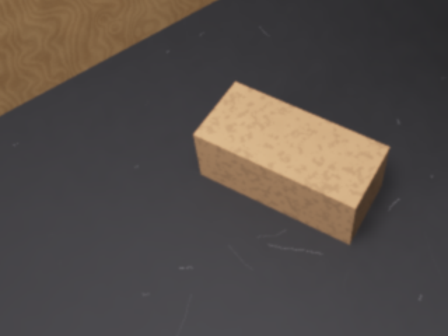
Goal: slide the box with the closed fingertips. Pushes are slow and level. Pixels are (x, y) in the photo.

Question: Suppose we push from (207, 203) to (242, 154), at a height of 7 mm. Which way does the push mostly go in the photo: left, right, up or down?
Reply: up

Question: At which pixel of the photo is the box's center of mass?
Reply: (291, 161)

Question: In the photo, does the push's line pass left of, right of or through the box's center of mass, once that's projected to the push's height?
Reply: Left of it

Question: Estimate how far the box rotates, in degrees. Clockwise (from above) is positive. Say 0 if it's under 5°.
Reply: 29
